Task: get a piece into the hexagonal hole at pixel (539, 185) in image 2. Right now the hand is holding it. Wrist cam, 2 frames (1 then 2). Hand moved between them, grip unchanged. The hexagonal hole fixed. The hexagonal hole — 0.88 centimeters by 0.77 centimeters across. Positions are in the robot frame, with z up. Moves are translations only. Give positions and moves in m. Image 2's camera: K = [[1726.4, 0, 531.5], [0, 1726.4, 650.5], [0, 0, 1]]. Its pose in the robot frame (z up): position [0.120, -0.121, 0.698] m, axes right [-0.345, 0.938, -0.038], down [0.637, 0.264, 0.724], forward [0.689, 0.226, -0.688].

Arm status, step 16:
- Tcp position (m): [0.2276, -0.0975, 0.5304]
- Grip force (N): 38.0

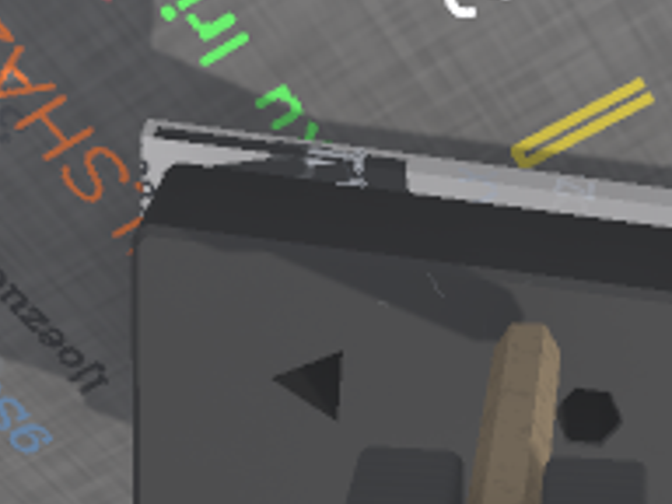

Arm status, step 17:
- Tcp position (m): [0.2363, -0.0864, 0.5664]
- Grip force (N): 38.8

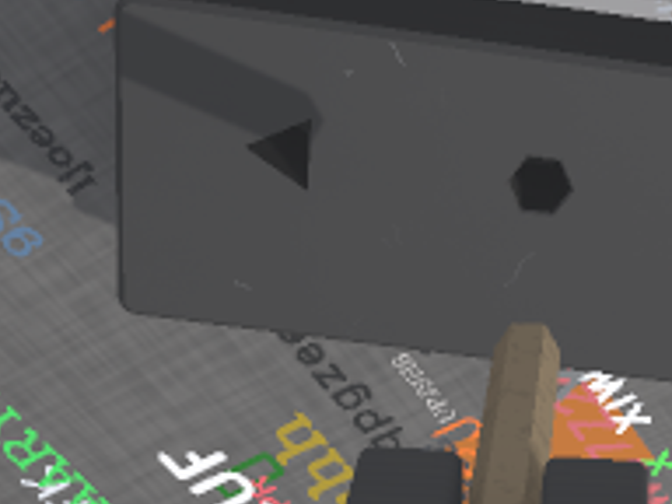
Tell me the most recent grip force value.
38.8 N
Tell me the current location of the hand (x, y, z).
[0.2363, -0.0864, 0.5664]
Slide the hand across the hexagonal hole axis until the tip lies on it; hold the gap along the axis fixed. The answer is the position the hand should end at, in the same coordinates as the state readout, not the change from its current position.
[0.2306, -0.0874, 0.5654]
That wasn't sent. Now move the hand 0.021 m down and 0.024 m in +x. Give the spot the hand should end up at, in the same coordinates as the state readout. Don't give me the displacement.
[0.2603, -0.0864, 0.5454]
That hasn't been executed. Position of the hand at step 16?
[0.2276, -0.0975, 0.5304]
